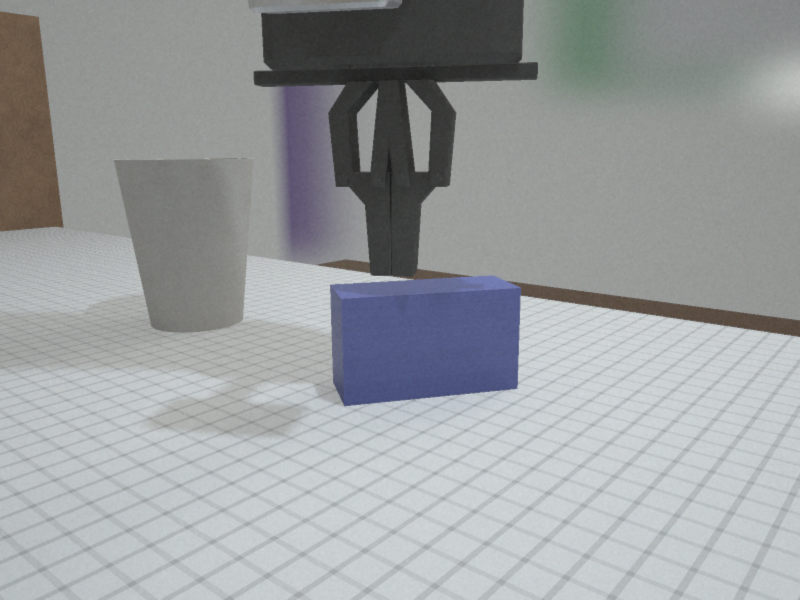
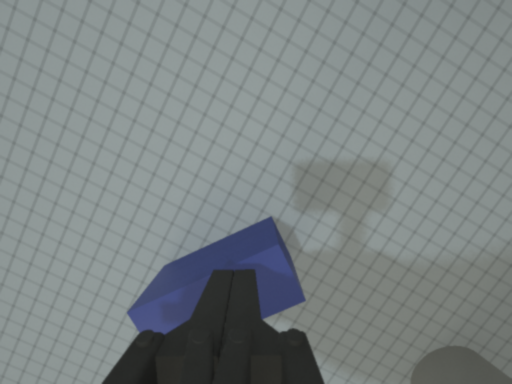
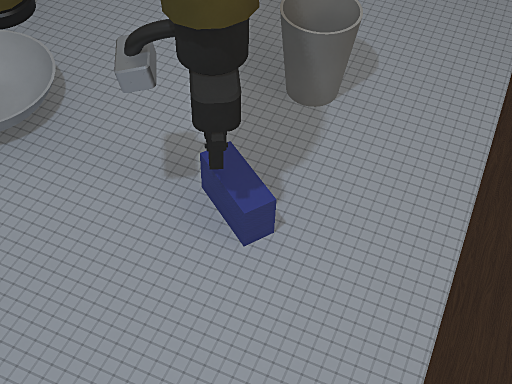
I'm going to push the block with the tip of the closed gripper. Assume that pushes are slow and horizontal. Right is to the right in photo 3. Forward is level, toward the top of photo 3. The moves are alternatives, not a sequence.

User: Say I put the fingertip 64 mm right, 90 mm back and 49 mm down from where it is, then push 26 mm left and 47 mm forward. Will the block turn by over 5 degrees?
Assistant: No.

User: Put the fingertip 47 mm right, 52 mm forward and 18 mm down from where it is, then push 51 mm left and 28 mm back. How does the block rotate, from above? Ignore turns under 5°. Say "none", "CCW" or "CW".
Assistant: CCW

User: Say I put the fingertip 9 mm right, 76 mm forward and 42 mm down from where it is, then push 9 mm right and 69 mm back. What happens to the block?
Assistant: It slides along with almost no turn.

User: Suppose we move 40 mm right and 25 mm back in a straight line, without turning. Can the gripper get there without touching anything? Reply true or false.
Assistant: true

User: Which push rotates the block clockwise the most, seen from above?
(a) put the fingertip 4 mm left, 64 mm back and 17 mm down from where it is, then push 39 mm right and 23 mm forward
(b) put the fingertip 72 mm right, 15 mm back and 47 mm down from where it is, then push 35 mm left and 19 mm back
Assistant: (b)

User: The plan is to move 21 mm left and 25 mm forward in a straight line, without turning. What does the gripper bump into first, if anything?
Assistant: Nothing

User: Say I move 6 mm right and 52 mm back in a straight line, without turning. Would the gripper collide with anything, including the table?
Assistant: No.
